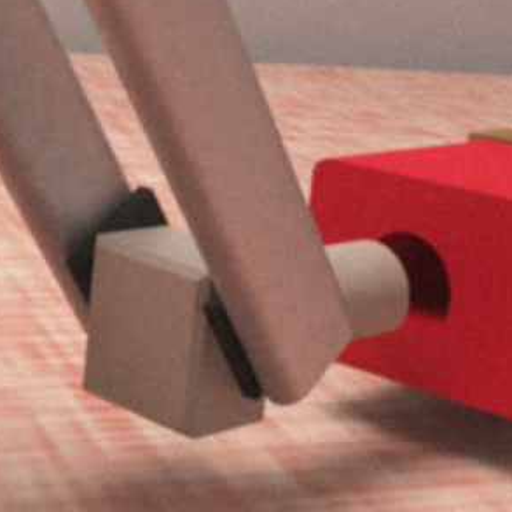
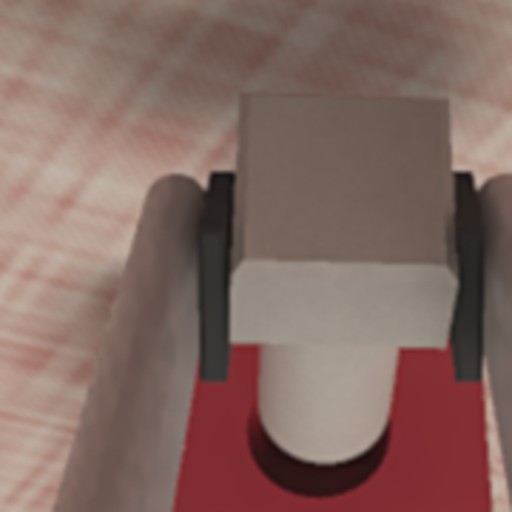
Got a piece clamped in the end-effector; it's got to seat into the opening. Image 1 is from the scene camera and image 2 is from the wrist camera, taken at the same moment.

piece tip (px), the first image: (370, 290)
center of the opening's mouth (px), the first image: (404, 287)
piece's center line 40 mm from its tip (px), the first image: (147, 333)
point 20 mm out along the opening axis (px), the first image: (313, 309)
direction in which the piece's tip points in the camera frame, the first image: [0.63, -0.01, 0.78]
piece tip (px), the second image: (324, 401)
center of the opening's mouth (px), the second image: (318, 429)
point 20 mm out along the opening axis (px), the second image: (317, 335)
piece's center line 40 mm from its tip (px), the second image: (344, 187)
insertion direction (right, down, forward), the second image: [0.00, 0.66, 0.75]
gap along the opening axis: 7.1 mm
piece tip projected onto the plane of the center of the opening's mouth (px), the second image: (324, 433)
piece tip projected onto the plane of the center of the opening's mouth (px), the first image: (401, 283)
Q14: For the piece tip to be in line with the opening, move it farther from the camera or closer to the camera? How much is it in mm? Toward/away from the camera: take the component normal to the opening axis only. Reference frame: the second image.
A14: farther, 0.4 mm
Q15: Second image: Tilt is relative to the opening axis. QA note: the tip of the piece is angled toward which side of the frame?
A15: Left
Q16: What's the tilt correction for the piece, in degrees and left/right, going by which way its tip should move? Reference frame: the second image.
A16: 3° right
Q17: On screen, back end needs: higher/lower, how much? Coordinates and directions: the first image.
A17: Lower, 2°
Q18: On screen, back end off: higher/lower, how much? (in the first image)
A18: Higher, 2°
